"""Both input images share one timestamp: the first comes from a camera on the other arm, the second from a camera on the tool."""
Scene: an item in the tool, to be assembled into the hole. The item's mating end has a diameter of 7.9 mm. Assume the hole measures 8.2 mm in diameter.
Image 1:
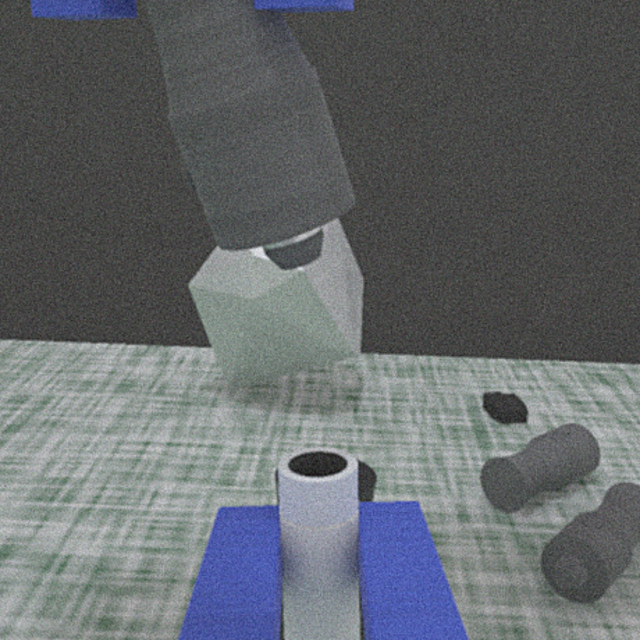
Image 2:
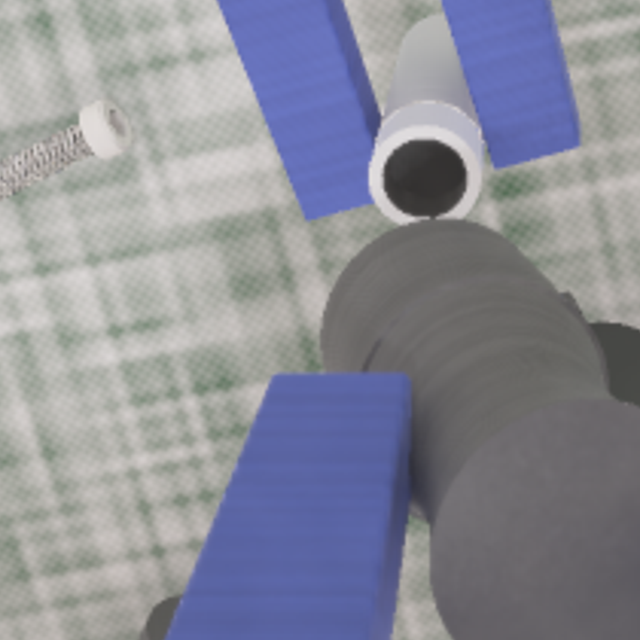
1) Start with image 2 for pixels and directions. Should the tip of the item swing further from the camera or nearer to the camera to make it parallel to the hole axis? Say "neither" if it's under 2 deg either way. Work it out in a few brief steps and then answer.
Tip at (422, 310)
30 mm back along its center line: (510, 443)
If it were straight, that would be at (390, 514)
The difference has a component of 76.6 px nearer to the camera
At about 13.7 px/mm, that's 76.6 / 13.7 = 5.6 mm
Its rear end leans asin(5.6 / 30) = 11° that way, so its tip points further from the camera
Final answer: nearer
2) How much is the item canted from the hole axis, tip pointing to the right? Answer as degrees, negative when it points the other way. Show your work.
Tip at (422, 310)
30 mm back along its center line: (510, 443)
If it were straight, that would be at (390, 514)
The difference has a component of 106.1 px to the right
At about 15.28 px/mm, that's 106.1 / 15.28 = 6.9 mm
Its rear end leans asin(6.9 / 30) = 13° that way, so its tip points to the left
Final answer: -13
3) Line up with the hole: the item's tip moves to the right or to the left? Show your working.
Tip at (422, 310), hole at (424, 178)
Gap along the axis ≈ 27.7 mm
Pushed straight in, it lands at (442, 180)
Its miss has a component of 17.9 px to the right
Scale that way ≈ 10.59 px/mm
Offset = 17.9 / 10.59 = 1.7 mm
Final answer: left
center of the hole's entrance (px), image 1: (317, 464)
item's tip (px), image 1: (300, 261)
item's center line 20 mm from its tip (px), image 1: (246, 107)
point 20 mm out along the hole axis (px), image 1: (314, 320)
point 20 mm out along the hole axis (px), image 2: (408, 267)
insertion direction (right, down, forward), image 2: [-0.03, -0.25, 0.97]
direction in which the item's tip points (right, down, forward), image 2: [-0.29, -0.10, 0.95]
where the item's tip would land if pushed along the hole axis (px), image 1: (306, 462)
